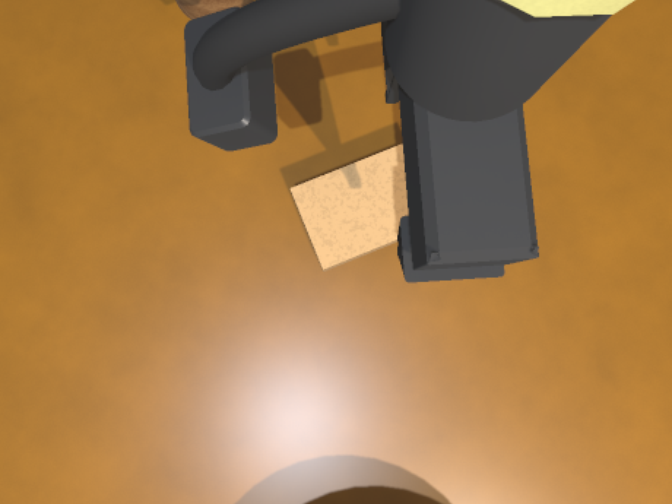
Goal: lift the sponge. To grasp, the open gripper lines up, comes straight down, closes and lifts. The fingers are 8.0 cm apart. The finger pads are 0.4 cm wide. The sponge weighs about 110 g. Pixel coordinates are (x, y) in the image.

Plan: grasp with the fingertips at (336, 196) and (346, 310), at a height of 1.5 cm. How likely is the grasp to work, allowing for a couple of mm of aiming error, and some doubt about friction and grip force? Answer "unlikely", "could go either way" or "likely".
unlikely
